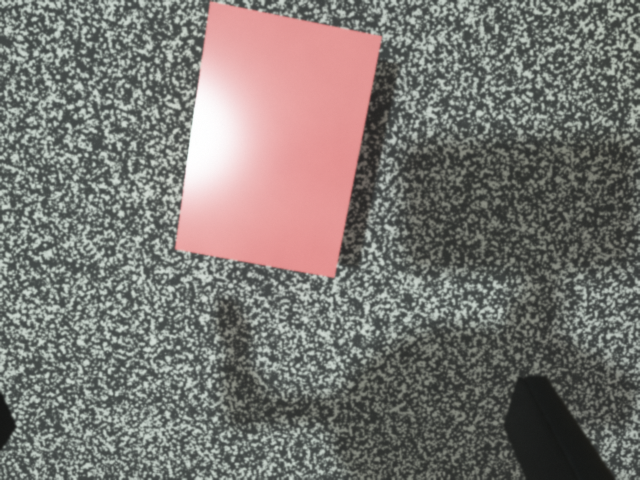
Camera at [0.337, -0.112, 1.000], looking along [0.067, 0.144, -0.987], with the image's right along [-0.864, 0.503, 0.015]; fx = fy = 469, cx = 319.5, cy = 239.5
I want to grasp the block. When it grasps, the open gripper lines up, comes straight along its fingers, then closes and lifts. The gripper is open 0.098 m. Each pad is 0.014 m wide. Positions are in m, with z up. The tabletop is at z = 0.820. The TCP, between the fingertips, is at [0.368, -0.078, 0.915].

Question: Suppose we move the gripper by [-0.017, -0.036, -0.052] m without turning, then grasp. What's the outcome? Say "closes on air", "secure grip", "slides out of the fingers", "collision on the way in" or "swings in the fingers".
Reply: closes on air

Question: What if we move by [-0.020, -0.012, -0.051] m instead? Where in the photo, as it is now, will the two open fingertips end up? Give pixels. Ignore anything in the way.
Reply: [148, 250] and [478, 251]

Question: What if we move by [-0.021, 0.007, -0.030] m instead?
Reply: [165, 325] and [545, 325]

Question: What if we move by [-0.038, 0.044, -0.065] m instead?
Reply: [301, 356] and [587, 356]
